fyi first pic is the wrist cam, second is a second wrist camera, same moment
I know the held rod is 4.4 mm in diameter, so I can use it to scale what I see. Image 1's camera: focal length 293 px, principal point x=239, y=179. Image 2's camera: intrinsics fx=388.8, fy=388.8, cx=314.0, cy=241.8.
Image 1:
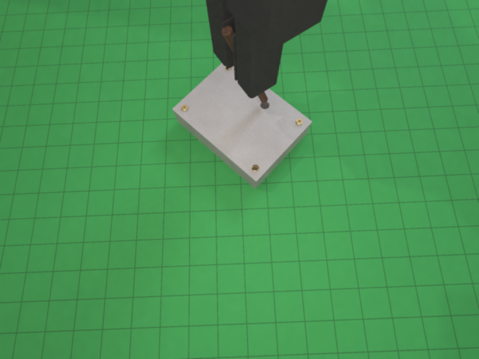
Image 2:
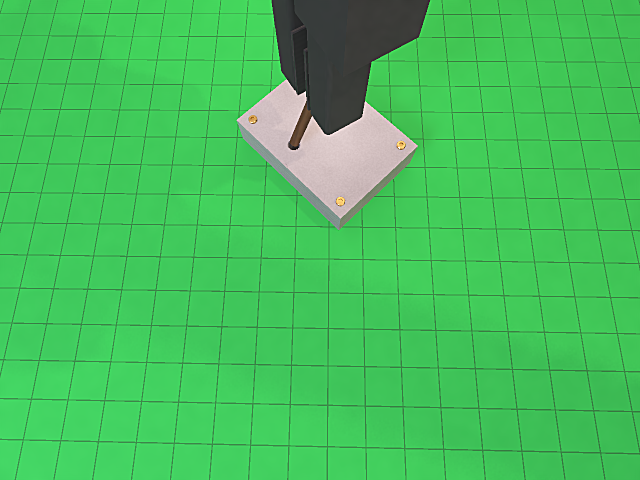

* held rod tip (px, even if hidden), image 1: x=264, y=99
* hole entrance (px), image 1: x=264, y=104
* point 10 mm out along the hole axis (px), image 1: x=265, y=95
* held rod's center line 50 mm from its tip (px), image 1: x=236, y=49
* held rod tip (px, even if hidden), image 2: x=294, y=142
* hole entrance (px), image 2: x=294, y=144
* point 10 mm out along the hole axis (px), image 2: x=292, y=132
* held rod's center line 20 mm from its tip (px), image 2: x=306, y=115
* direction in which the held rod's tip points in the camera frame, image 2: [-0.29, 0.32, 0.90]
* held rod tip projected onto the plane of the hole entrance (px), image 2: x=294, y=147
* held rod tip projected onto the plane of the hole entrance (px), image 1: x=264, y=103
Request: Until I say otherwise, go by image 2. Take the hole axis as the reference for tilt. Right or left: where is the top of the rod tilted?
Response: right
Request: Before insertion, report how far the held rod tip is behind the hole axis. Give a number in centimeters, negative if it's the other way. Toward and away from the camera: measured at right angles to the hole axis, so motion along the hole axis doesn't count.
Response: -0.1
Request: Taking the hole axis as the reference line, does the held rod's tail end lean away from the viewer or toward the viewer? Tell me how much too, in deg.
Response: away, 2 degrees
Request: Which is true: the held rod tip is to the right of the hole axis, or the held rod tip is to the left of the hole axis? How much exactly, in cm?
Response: 0.0 cm
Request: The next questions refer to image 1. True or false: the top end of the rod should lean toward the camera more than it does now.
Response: False
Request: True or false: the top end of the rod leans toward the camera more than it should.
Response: True
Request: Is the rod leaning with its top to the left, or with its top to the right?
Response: Top to the left
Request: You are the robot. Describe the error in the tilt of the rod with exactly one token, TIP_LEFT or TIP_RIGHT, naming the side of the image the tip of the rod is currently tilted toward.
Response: TIP_RIGHT
